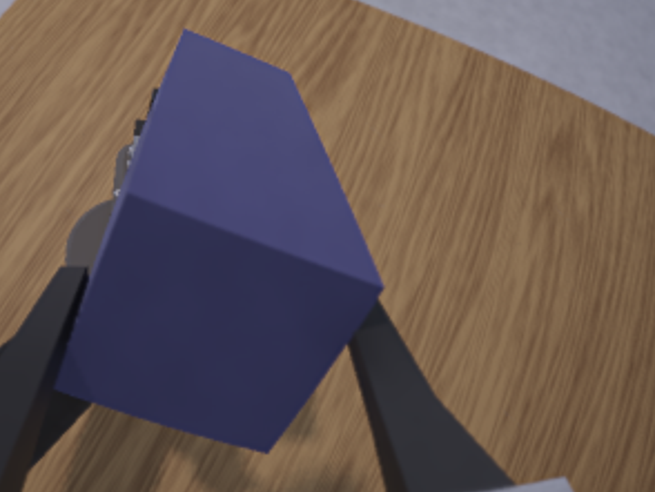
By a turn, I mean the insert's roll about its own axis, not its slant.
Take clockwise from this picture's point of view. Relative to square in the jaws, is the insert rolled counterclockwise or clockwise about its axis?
clockwise
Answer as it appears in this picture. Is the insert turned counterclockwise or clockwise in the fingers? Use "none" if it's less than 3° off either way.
clockwise
